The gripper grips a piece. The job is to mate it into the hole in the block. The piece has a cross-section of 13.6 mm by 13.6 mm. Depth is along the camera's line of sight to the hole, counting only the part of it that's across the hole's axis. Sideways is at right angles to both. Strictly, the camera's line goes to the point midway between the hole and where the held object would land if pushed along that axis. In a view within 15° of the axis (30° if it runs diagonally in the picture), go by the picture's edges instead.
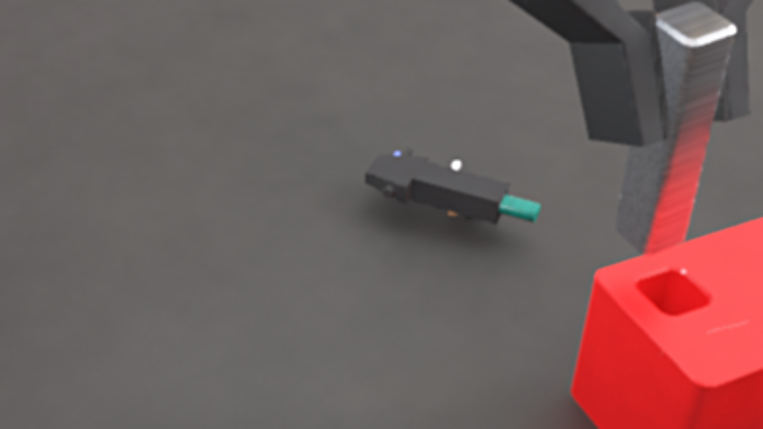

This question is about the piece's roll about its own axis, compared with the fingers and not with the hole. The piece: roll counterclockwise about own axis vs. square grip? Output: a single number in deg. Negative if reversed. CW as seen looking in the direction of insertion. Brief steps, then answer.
Across its tip, its midline runs from [633, 220] to [664, 249]
Square in the fingers, that would run from [633, 220] to [664, 249]
So it's rolled about 0°
Answer: 0
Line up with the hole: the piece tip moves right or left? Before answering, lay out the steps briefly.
Tip at [649, 234], hole at [672, 290]
Gap along the axis ≈ 11.2 mm
Pushed straight in, it lands at [640, 268]
Its miss has a component of 36.7 px left
Scale that way ≈ 4.13 px/mm
Offset = 36.7 / 4.13 = 8.9 mm
Answer: right
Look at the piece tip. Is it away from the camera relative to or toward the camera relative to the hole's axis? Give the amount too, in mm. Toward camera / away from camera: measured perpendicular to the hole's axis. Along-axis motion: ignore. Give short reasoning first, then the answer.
Tip at [649, 234], hole at [672, 290]
Gap along the axis ≈ 11.2 mm
Pushed straight in, it lands at [640, 268]
Its miss has a component of 13.3 px away from the camera
Scale that way ≈ 2.49 px/mm
Offset = 13.3 / 2.49 = 5.3 mm
Answer: 5.3 mm away
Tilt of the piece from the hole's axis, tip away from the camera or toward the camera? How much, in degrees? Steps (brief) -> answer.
Tip at [649, 234]
50 mm back along its center line: [684, 69]
If it were straight, that would be at [691, 59]
The difference has a component of 10.4 px toward the camera
At about 2.17 px/mm, that's 10.4 / 2.17 = 4.8 mm
Its top leans asin(4.8 / 50) = 6° that way, so its tip points away from the camera
Answer: 6° away
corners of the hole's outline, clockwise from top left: [630, 280], [677, 265], [715, 301], [668, 317]
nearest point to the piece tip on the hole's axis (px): [682, 256]
